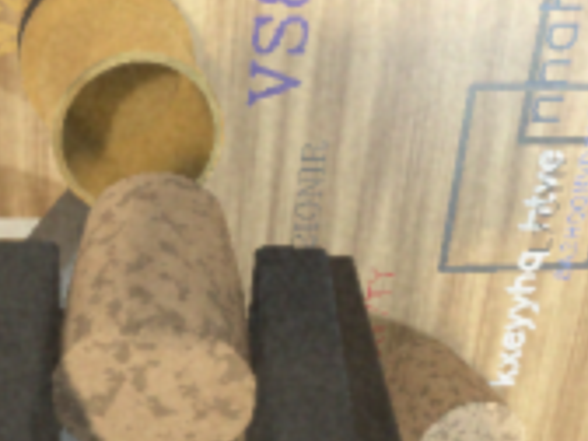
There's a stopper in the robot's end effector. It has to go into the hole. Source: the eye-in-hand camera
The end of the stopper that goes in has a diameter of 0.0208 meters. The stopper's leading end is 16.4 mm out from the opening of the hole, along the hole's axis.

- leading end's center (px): x=157, y=229
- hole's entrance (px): x=138, y=137
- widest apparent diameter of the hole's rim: 155 px
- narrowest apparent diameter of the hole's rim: 145 px
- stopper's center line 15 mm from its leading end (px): x=155, y=311
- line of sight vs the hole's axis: 21°
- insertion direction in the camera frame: [-0.15, -0.44, 0.89]
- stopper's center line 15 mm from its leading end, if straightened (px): x=177, y=282
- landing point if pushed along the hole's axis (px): x=139, y=181
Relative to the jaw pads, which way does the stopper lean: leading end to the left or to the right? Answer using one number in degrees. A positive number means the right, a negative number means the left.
0
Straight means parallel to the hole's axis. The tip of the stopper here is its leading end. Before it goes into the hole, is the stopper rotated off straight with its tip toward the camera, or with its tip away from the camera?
It's rotated with its tip toward the camera.
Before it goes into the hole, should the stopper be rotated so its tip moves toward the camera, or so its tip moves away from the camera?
It should be rotated so its tip moves away from the camera.
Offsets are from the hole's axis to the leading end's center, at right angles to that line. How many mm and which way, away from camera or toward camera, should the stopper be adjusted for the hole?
6.0 mm toward the camera.
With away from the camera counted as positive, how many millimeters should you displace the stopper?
-6.0 mm
